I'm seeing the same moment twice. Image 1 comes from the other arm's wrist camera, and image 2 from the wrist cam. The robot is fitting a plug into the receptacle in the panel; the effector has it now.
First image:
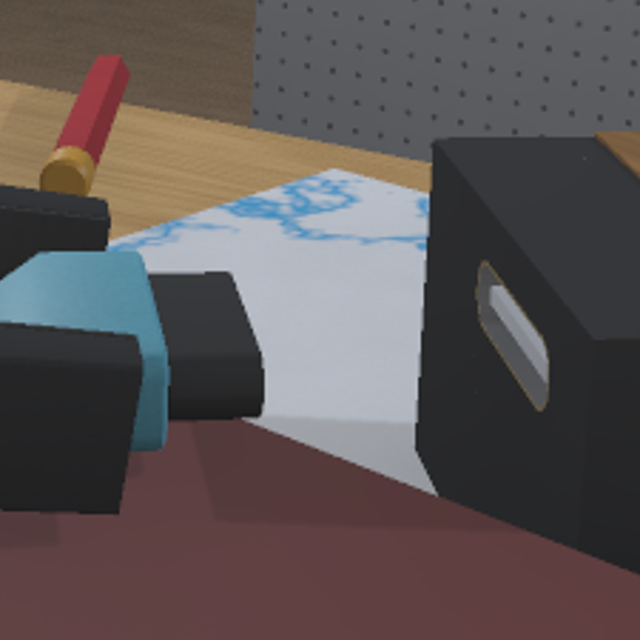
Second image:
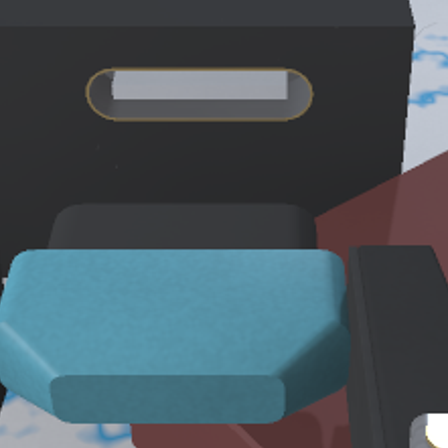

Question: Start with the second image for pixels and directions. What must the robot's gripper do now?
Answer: It's lined up and straight, so slide it straight in.
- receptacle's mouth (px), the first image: [511, 332]
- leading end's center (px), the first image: [244, 341]
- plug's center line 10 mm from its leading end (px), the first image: [159, 343]
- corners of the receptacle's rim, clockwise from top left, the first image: [480, 255], [550, 350], [545, 418], [476, 316]
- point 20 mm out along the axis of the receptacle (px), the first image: [350, 337]
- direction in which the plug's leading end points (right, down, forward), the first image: [0.97, 0.01, 0.25]
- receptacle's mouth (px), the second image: [199, 94]
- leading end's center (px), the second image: [185, 228]
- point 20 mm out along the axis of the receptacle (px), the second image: [191, 170]
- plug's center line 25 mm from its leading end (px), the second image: [170, 371]
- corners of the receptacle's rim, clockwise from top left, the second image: [87, 70], [309, 70], [307, 118], [93, 118]
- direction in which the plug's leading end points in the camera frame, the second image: [0.00, -0.60, 0.80]
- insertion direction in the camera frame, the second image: [0.00, -0.60, 0.80]
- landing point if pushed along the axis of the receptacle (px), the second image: [199, 95]
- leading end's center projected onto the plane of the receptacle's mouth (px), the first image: [510, 333]
